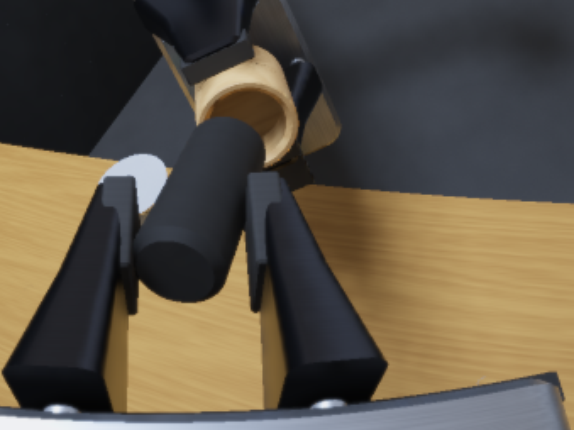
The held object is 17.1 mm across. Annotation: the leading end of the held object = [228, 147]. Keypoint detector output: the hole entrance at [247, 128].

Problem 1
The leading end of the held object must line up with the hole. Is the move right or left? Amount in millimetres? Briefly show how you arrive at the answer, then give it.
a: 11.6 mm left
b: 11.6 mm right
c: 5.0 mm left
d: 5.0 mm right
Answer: Leading end at [228, 147], hole at [247, 128]
Gap along the axis ≈ 10.2 mm
Pushed straight in, it lands at [225, 126]
Its miss has a component of 21.5 px left
Scale that way ≈ 4.34 px/mm
Offset = 21.5 / 4.34 = 5.0 mm
=> d
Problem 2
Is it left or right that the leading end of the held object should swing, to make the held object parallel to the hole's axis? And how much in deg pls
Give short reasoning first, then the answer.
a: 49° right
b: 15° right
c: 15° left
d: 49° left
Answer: Leading end at [228, 147]
30 mm back along its center line: [193, 230]
If it were straight, that would be at [238, 229]
The difference has a component of 44.7 px left
At about 5.58 px/mm, that's 44.7 / 5.58 = 8.0 mm
Its tail end leans asin(8.0 / 30) = 15° that way, so its leading end points right
=> c
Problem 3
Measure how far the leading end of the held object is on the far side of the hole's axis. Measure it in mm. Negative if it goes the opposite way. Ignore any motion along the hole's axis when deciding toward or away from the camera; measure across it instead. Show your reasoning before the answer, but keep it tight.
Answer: Leading end at [228, 147], hole at [247, 128]
Gap along the axis ≈ 10.2 mm
Pushed straight in, it lands at [225, 126]
Its miss has a component of 5.9 px toward the camera
Scale that way ≈ 3.81 px/mm
Offset = 5.9 / 3.81 = 1.5 mm
=> -1.5
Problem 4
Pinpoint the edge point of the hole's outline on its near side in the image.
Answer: [242, 93]
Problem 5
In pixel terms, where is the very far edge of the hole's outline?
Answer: [252, 161]
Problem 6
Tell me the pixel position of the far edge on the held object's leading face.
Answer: [232, 174]
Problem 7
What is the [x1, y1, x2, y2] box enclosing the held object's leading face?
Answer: [198, 120, 259, 173]
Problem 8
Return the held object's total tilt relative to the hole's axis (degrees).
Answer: 16°
